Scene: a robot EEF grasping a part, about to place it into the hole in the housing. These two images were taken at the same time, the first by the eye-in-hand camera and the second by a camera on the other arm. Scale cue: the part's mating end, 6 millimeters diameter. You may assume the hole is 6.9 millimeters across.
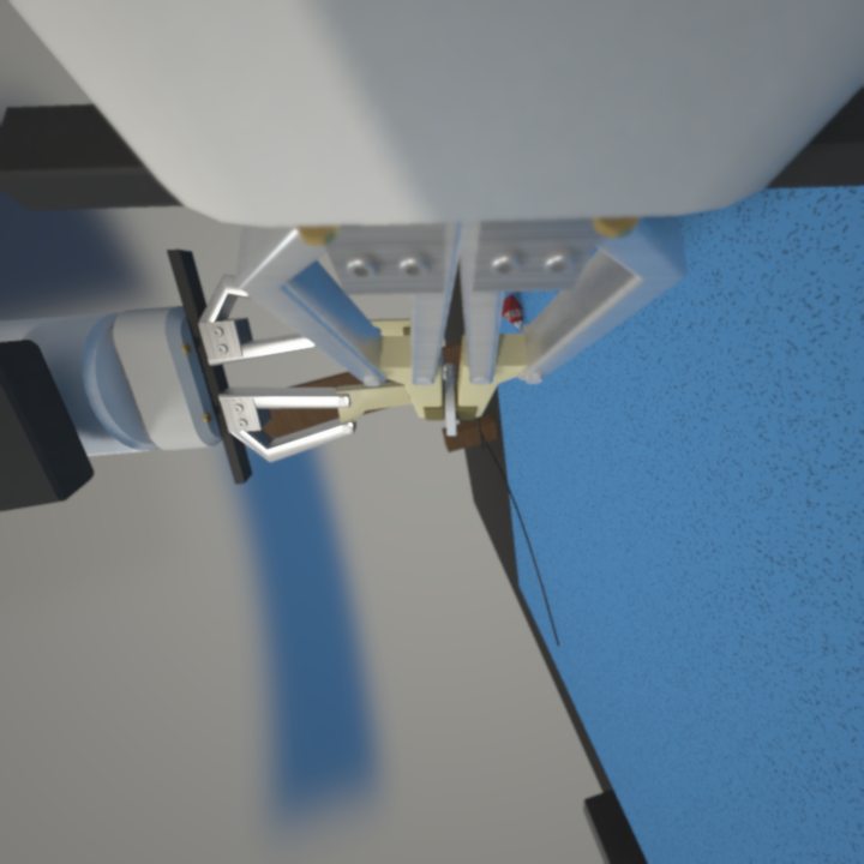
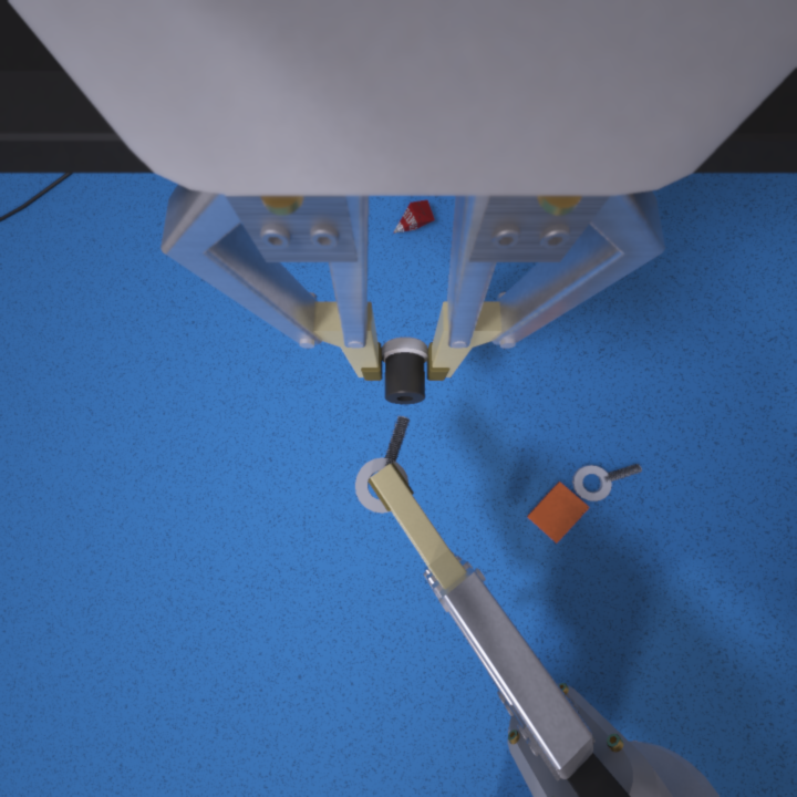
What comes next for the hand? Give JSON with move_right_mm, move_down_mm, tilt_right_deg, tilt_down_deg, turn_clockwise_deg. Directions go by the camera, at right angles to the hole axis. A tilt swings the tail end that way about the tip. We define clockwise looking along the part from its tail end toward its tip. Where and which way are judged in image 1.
{"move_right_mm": -13.5, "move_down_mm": 0.7, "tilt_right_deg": -2, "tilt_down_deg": -18, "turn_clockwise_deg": 0}
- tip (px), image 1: x=449, y=368
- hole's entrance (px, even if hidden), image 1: x=420, y=367
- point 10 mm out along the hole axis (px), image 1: x=419, y=372
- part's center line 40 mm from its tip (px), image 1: x=451, y=421
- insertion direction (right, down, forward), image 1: [0.05, -0.37, 0.93]
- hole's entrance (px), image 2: x=405, y=398
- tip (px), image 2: x=404, y=418
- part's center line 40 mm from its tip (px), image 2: x=375, y=506
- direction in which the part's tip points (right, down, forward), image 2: [0.31, -0.91, 0.29]
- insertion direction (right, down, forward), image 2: [0.00, -0.95, 0.31]
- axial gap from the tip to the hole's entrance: 5 mm
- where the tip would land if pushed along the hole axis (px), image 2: x=404, y=408
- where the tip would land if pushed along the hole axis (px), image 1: x=449, y=366
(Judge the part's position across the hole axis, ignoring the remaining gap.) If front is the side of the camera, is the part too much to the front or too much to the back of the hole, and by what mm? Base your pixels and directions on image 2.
Too much to the back, 13 mm.
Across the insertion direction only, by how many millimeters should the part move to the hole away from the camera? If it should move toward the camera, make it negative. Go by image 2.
-13 mm
